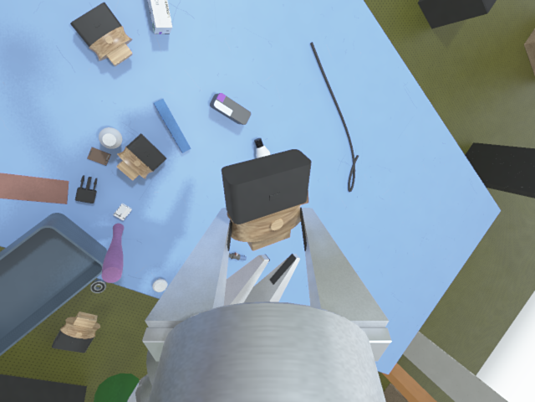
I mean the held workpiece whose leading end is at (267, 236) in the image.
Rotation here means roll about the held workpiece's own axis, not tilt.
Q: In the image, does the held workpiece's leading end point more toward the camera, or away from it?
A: away
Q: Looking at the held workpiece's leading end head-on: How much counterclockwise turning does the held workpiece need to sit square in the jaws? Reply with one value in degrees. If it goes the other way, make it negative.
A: 26
